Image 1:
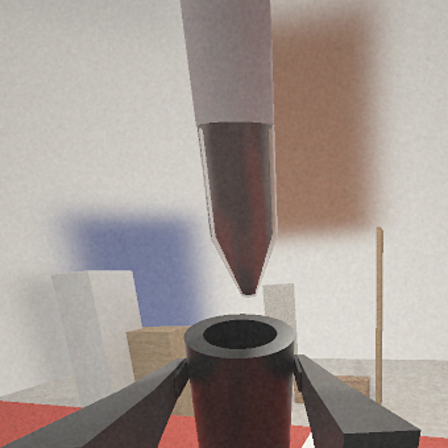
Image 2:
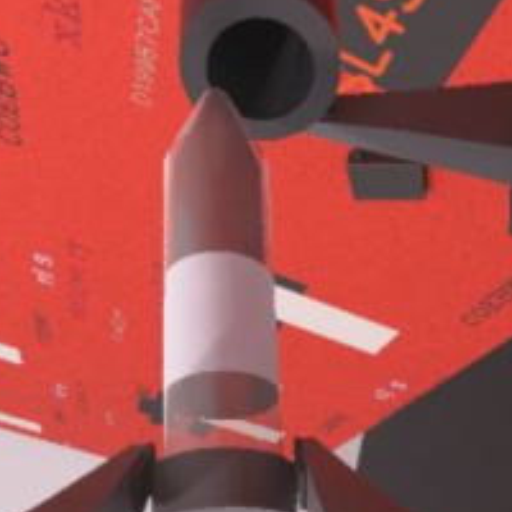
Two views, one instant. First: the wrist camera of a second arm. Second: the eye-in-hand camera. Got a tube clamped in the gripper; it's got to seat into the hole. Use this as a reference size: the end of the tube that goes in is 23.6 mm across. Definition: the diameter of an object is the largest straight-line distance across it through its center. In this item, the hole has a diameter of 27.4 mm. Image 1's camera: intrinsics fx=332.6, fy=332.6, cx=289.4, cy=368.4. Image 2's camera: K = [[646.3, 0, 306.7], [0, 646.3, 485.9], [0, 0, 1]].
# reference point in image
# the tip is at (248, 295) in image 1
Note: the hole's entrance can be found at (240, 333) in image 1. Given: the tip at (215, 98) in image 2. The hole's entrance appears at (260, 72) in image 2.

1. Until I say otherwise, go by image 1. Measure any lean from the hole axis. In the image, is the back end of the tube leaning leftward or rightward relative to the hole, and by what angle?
Leftward, 3°
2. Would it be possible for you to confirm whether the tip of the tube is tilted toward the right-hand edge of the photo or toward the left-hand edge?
It is tilted toward the right-hand edge.
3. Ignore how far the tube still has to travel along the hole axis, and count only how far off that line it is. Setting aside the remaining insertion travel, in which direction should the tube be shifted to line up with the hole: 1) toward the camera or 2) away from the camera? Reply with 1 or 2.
1
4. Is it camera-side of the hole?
No.
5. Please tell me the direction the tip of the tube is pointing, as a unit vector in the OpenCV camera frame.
[0.01, 0.86, 0.51]
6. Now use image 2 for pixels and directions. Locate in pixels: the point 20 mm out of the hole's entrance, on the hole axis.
(262, 132)
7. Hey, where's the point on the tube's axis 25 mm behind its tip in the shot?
(217, 182)
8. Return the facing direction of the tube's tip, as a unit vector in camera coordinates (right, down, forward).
[-0.06, -0.95, 0.30]
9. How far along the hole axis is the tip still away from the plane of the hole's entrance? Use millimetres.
11.1 mm
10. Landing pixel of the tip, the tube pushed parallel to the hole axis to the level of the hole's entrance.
(215, 65)
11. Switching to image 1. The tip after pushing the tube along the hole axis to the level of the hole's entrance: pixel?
(249, 322)
